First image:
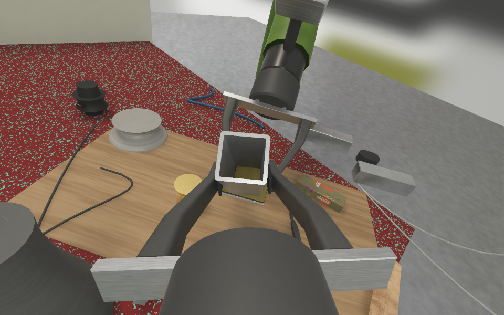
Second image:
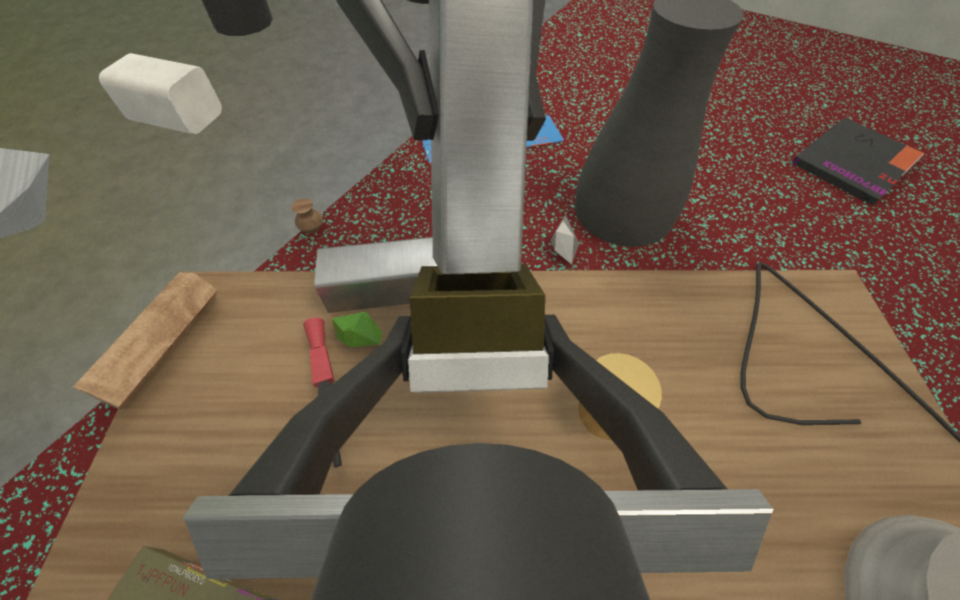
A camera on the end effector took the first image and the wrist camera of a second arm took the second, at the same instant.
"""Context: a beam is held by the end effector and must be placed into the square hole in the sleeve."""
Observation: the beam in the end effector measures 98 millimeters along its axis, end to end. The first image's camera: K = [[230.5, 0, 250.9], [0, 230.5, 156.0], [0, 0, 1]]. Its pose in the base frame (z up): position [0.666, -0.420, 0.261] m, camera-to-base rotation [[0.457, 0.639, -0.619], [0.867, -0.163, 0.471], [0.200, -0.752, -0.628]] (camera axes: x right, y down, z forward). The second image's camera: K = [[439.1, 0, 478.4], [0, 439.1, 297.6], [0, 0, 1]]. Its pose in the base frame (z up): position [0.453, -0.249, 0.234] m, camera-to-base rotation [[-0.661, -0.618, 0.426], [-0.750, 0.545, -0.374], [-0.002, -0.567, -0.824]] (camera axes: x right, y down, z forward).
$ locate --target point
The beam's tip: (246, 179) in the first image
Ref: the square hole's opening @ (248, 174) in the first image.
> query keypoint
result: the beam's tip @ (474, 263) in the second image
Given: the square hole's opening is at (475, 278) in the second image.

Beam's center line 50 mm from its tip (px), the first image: (245, 171)
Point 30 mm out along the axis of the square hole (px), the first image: (248, 169)
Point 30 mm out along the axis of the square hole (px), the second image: (474, 198)
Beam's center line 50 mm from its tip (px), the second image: (476, 128)
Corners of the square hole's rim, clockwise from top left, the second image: (437, 269), (510, 268), (520, 288), (433, 290)
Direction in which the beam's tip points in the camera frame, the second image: [-0.02, 0.96, 0.30]
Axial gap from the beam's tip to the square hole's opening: 4.5 mm
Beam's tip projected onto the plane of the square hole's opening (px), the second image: (474, 274)
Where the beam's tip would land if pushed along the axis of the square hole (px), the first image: (246, 180)
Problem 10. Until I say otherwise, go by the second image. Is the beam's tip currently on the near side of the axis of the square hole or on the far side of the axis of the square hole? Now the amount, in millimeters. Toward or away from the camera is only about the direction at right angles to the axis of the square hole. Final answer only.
Far side, 5.8 mm
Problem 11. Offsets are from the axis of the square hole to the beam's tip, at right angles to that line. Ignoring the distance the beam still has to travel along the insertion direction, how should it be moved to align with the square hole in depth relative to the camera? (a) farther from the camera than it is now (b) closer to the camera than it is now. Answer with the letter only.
b
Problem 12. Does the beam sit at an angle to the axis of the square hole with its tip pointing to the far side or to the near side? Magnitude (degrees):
0°
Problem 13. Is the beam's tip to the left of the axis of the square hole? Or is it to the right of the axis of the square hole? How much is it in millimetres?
Left, 0.4 mm
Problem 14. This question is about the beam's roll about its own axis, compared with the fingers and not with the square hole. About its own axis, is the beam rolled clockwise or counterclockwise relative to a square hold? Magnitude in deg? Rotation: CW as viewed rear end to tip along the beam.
Clockwise, 7°
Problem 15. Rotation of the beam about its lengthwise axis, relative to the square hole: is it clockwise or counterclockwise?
Counterclockwise
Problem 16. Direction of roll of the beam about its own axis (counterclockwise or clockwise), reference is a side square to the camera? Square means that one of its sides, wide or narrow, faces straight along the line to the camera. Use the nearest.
Counterclockwise
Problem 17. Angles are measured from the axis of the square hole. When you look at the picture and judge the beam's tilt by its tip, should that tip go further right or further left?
The tip should go further right.
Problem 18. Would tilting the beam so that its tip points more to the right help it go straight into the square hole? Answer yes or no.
yes
